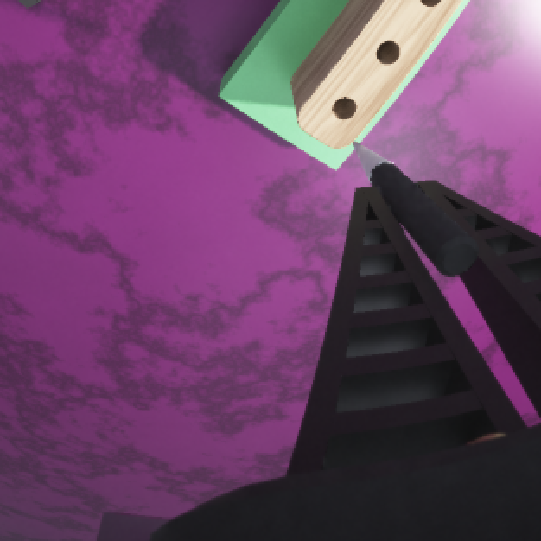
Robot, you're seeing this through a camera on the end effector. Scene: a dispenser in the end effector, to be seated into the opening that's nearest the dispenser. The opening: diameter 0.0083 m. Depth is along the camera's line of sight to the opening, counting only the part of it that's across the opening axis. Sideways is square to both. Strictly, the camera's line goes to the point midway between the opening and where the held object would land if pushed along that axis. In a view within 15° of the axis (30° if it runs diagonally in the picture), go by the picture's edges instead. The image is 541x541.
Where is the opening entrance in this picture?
(344, 108)
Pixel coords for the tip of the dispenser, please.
(354, 143)
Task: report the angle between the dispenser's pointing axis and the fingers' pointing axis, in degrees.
8°
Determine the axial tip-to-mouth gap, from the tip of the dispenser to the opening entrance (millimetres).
22.2 mm
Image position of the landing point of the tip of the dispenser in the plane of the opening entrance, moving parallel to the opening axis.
(343, 114)
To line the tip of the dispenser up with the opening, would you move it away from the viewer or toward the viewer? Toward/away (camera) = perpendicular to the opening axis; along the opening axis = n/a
Toward
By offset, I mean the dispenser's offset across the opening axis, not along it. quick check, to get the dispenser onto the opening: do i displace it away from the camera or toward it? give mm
toward the camera, 1.8 mm
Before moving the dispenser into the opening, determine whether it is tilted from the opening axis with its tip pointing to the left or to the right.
Left
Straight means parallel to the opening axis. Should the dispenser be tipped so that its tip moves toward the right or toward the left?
Its tip should move toward the right.
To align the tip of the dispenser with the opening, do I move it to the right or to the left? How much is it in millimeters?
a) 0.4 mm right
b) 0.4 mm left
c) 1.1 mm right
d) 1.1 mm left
c
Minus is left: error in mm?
-1.1 mm
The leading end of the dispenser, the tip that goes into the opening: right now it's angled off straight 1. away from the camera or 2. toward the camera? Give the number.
1
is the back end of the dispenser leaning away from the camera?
no
